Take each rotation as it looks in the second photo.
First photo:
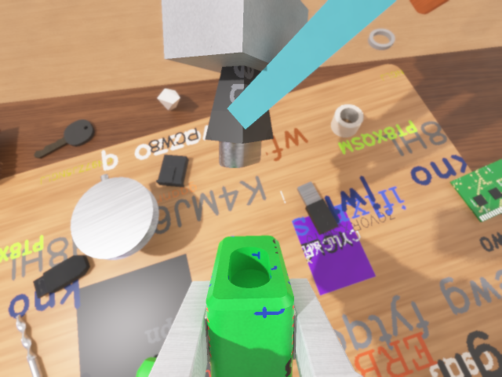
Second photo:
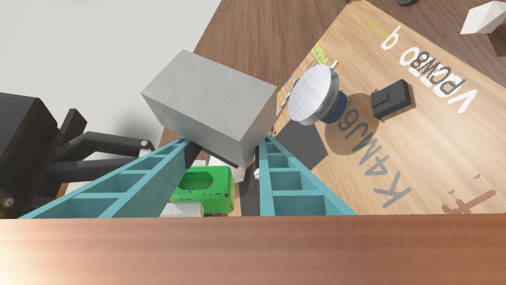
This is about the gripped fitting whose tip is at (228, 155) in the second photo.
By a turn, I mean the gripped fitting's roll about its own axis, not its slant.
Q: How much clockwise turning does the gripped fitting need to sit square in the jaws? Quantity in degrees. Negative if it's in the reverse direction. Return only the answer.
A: -31
